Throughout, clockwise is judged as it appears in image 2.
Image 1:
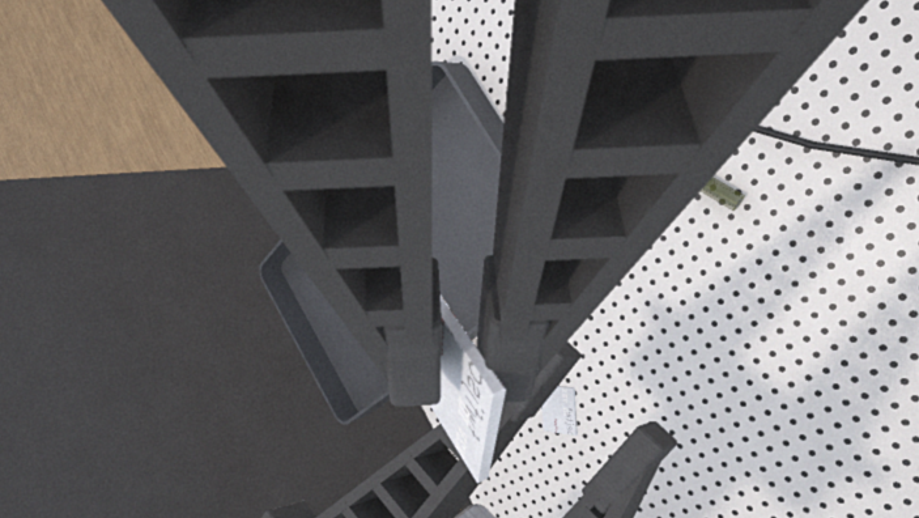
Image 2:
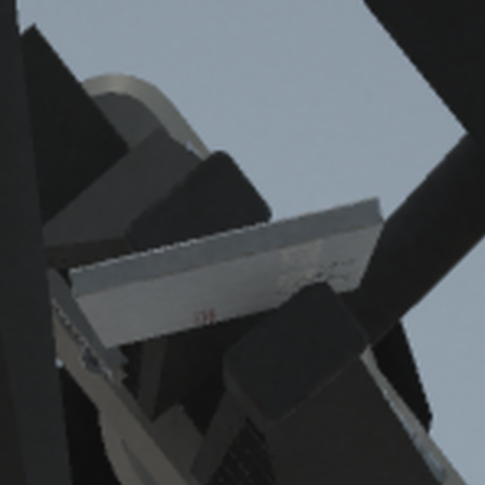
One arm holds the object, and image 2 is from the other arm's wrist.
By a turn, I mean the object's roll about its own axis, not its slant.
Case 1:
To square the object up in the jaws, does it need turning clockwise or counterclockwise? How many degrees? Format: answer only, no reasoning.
counterclockwise, 26°
